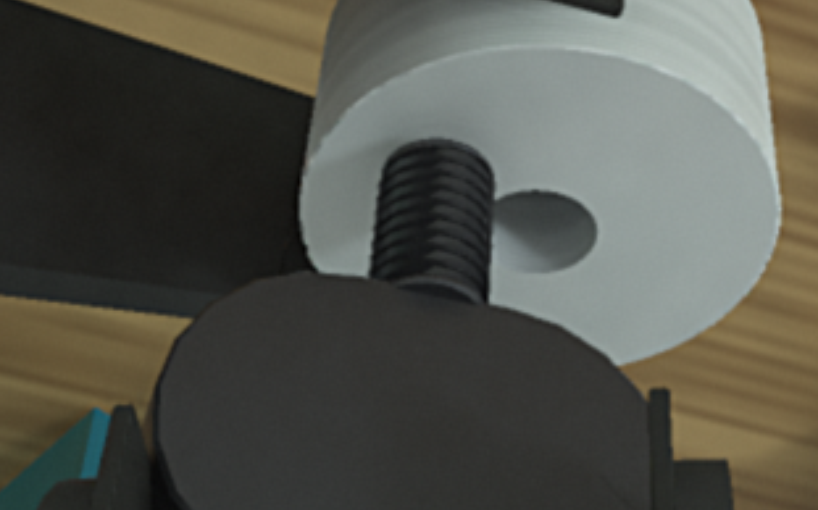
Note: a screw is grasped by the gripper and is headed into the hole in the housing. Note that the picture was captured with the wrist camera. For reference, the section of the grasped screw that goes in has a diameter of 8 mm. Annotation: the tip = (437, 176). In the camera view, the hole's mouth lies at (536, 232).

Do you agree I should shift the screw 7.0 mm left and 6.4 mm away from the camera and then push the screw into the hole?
Not yet. That move goes the wrong way. Move the screw 7.0 mm right and 6.4 mm away from the camera. Then guide it straight in.
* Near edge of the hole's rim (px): (539, 189)
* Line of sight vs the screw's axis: 47°
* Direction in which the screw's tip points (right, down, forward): [-0.03, -0.60, 0.80]
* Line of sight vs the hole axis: 48°
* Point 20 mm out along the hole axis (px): (529, 475)
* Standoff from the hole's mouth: 1.1 mm
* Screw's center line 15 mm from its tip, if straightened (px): (423, 354)
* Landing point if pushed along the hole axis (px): (438, 164)
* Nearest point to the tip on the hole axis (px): (535, 244)
